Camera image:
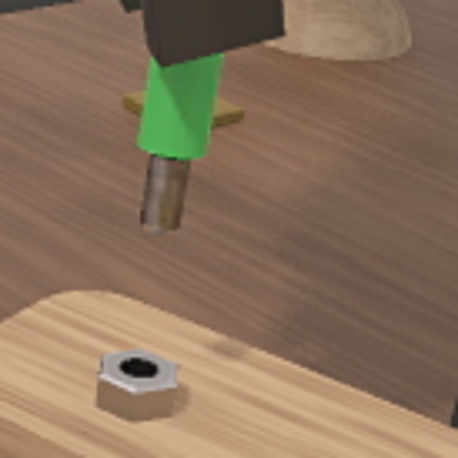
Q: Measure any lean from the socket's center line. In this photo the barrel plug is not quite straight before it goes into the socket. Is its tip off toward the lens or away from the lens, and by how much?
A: Toward the lens, 9°
